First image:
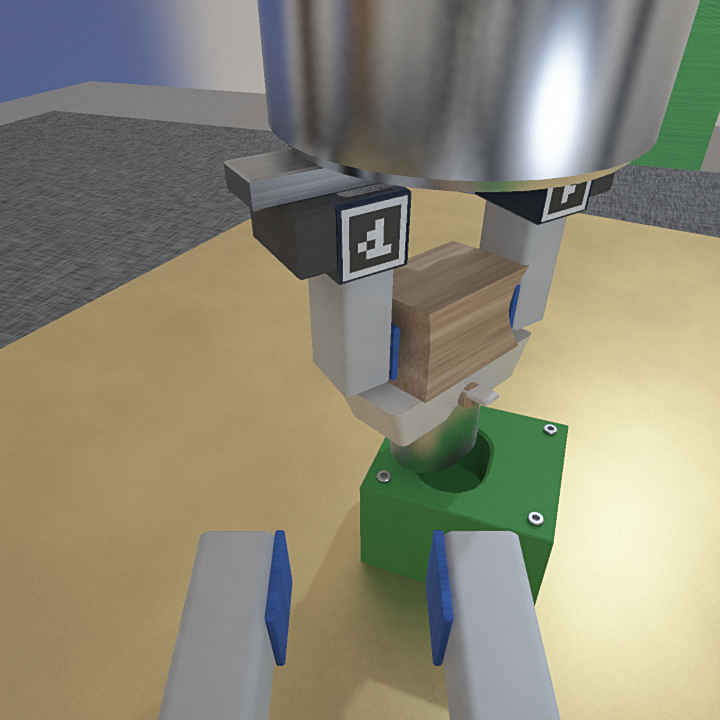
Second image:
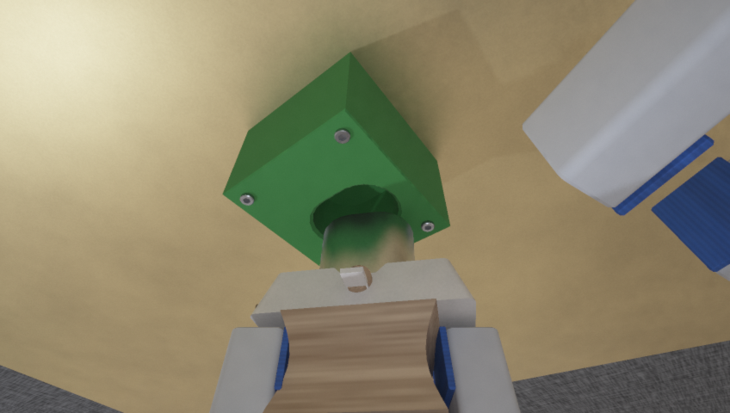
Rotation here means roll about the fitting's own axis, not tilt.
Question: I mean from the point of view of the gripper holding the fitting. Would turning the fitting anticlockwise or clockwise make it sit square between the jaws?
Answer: Clockwise

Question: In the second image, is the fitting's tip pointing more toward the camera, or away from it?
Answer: Away
